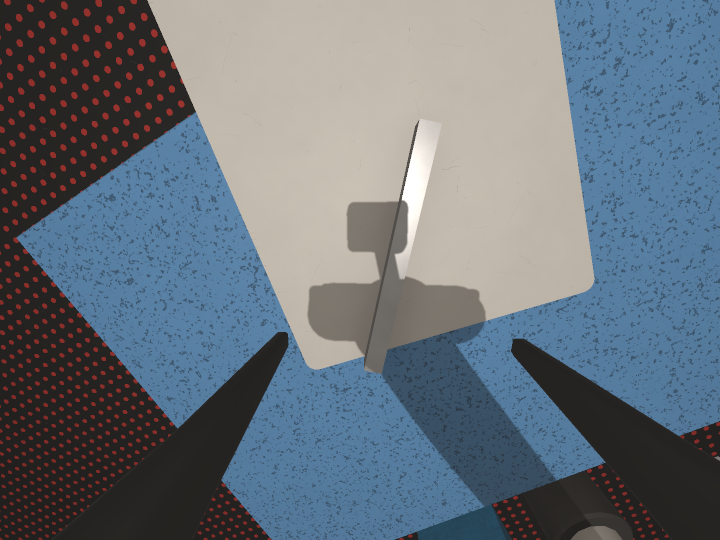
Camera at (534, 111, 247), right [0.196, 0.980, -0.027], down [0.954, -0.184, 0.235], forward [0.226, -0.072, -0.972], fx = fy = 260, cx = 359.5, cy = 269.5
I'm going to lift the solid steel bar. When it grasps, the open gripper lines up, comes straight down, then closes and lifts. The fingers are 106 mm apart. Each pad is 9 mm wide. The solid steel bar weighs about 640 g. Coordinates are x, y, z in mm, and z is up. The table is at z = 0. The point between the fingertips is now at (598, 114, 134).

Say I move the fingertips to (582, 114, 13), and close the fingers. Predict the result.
It's held firmly, and lifts cleanly.

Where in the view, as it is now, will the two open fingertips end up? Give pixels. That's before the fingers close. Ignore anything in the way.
(322, 258) and (438, 260)

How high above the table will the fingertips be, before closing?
13 mm

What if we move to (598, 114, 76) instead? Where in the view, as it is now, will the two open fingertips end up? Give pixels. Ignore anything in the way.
(312, 298) and (466, 301)

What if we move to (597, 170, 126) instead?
(401, 310) and (620, 316)

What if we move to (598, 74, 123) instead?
(222, 341) and (422, 347)

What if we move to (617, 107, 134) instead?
(283, 375) and (498, 382)
